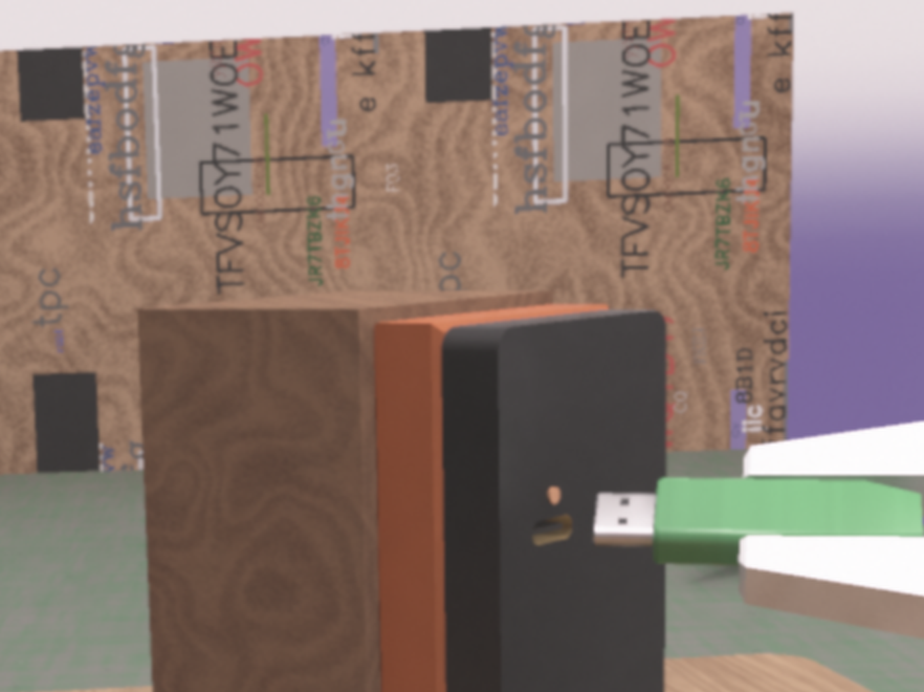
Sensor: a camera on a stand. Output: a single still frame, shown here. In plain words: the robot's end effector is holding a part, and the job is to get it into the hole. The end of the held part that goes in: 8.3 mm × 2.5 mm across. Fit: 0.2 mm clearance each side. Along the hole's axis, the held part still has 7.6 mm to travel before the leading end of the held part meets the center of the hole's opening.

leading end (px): x=595, y=519
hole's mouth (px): x=552, y=529
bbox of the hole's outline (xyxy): [532, 515, 572, 544]
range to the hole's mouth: 26.6 cm
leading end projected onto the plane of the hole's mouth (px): x=540, y=514

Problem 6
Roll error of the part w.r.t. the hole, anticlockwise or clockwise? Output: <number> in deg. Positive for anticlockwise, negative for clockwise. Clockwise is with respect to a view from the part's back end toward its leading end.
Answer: 30

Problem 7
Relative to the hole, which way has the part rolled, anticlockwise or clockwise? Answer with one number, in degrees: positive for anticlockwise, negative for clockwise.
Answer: 30

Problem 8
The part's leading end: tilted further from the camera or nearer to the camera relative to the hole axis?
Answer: nearer

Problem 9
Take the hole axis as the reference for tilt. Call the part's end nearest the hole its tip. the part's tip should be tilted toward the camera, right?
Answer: no

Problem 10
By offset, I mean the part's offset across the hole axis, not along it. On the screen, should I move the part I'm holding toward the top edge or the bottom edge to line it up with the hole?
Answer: bottom

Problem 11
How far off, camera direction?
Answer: 2.8 mm too close to the camera.

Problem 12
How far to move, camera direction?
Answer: 2.8 mm away from the camera.
